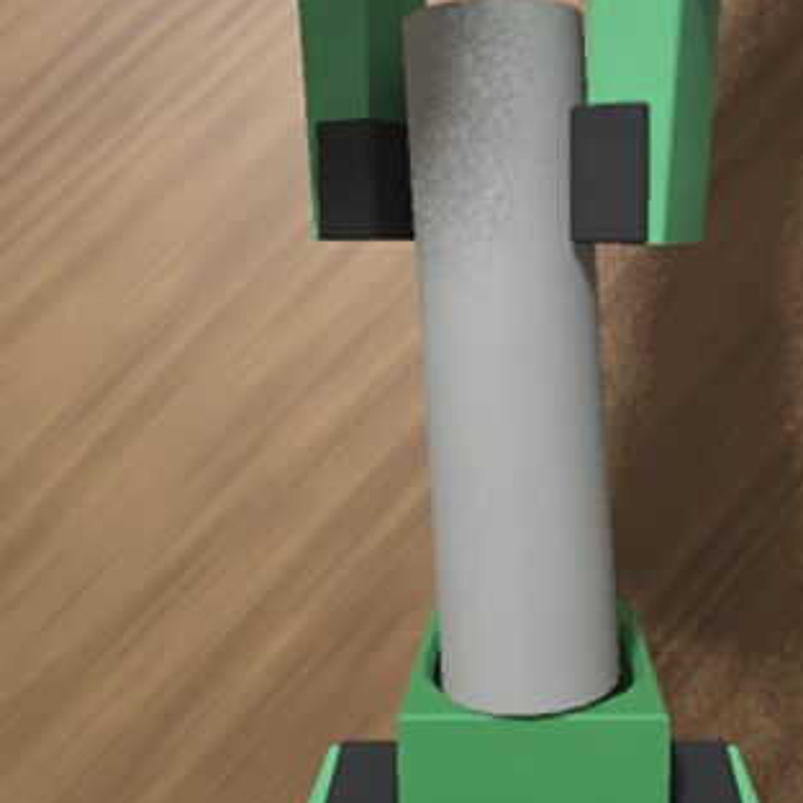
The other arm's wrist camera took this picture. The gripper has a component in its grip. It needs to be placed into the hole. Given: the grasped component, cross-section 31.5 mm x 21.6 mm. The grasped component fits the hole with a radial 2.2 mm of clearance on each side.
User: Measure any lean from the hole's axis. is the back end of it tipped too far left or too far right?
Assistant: left
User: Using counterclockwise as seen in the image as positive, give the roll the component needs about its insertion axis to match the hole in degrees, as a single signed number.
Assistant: 2
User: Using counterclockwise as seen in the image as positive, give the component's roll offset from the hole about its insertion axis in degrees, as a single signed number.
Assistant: -2
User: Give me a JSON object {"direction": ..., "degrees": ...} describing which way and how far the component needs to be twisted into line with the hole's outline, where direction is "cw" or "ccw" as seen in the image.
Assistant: {"direction": "ccw", "degrees": 2}
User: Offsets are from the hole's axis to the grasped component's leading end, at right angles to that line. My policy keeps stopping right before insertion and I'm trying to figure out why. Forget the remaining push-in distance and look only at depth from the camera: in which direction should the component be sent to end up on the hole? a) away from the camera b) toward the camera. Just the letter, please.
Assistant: a
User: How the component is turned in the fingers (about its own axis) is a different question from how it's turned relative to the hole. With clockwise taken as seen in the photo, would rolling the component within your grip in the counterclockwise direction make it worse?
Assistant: Yes
